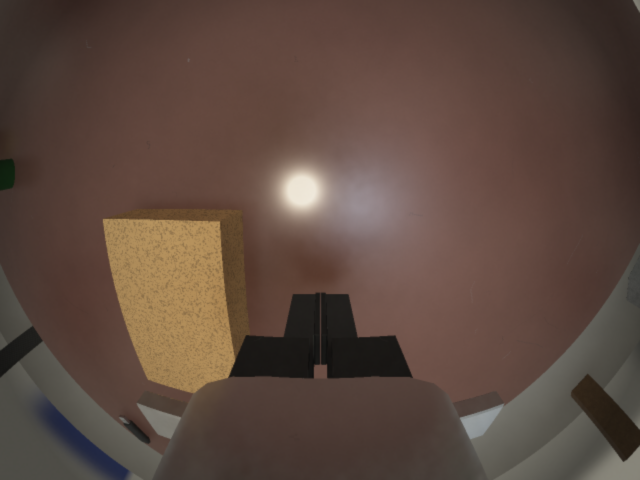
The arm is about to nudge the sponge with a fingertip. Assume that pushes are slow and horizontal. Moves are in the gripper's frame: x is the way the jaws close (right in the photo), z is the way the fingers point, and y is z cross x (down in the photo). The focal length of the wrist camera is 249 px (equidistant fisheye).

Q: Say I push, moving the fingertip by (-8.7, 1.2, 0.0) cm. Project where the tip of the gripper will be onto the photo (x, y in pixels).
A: (164, 315)

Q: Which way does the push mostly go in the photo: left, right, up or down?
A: left

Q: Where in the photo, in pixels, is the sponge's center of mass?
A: (182, 309)

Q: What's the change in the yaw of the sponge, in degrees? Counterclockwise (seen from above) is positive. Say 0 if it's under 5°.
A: 0
